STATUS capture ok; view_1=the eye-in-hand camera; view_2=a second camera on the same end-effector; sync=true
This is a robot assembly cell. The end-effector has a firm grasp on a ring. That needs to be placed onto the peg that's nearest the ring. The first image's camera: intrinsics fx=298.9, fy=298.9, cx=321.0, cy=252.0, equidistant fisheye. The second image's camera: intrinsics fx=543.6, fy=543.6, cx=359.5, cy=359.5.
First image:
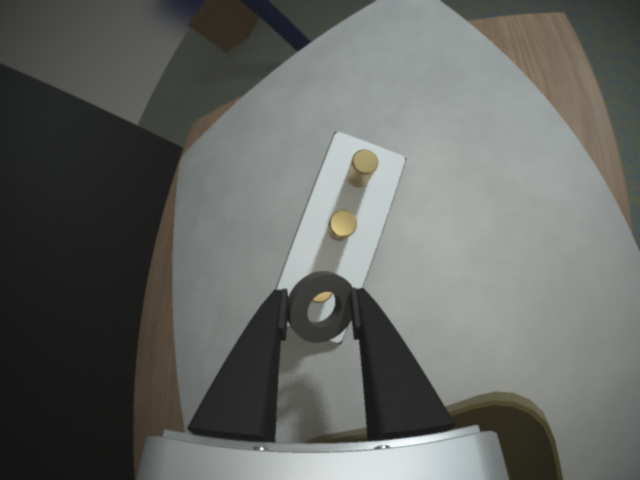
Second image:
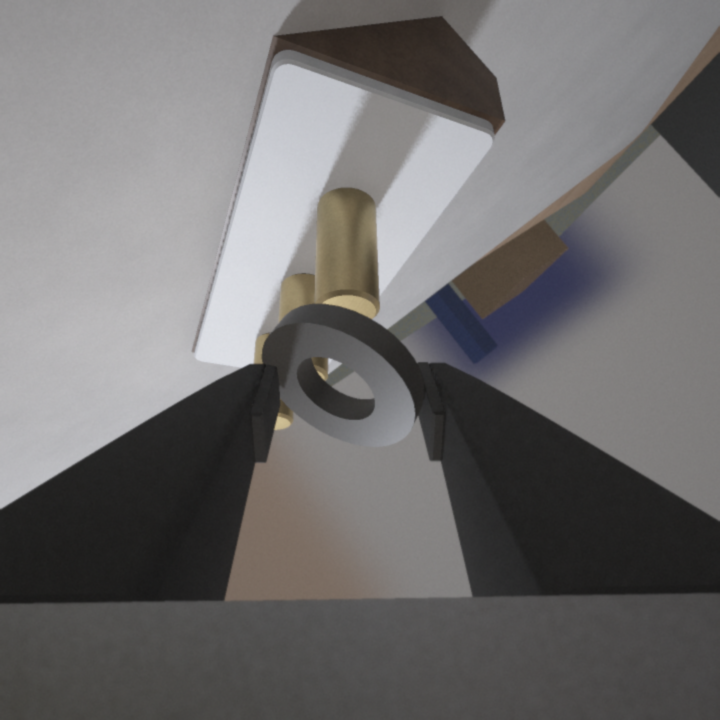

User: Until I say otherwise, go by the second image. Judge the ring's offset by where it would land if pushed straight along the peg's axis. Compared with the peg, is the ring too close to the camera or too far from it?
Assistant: Too close
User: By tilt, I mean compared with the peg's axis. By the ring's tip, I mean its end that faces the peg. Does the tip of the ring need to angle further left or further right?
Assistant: Further left
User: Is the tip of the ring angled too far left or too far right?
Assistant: Too far right
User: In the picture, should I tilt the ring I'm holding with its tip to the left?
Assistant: Yes
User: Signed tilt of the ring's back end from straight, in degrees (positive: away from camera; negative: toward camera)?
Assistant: -15°
